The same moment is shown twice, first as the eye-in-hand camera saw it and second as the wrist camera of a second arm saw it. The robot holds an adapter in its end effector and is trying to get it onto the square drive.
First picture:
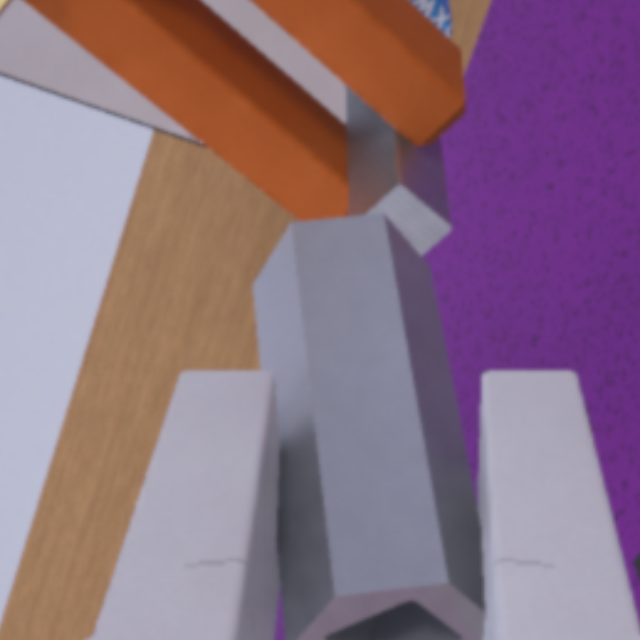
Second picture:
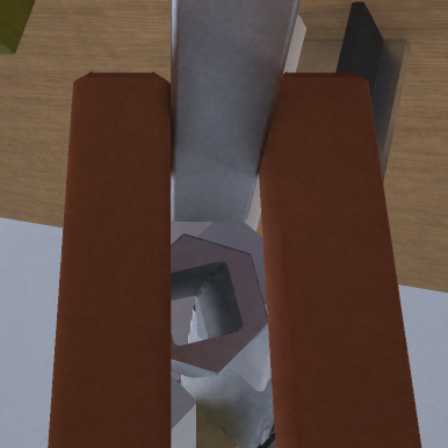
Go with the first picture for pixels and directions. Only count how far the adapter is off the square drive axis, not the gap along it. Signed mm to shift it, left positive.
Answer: -7.2 mm

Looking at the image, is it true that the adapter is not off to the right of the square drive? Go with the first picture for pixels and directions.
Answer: Yes

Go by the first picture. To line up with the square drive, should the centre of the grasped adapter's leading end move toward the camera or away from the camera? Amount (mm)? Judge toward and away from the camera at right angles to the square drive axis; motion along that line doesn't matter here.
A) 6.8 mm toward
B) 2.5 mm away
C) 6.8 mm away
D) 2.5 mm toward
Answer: C

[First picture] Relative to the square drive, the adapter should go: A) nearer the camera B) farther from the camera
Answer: B

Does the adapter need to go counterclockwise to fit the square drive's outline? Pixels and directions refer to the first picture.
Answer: Yes

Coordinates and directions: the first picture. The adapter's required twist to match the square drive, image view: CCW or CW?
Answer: CCW

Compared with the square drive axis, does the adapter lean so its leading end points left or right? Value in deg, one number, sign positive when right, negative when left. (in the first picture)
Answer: -5

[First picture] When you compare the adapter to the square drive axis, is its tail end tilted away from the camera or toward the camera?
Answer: Away

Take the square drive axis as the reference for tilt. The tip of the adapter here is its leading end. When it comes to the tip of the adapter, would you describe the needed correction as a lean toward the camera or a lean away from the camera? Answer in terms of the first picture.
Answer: Away
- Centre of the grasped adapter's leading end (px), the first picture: [341, 273]
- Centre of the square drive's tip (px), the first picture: [400, 229]
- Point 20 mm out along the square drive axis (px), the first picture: [407, 329]
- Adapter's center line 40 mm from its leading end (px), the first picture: [384, 571]
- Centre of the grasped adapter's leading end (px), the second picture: [200, 302]
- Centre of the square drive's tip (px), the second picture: [208, 185]
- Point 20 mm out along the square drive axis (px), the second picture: [202, 239]
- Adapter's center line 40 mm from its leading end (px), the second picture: [181, 323]
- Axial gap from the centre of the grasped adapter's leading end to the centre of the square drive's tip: 18.0 mm
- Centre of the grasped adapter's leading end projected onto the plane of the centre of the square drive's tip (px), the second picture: [206, 262]
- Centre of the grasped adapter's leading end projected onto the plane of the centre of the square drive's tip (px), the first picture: [339, 185]

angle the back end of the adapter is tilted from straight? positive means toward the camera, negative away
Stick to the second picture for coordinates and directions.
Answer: -9°

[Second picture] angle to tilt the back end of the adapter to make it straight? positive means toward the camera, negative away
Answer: +9°
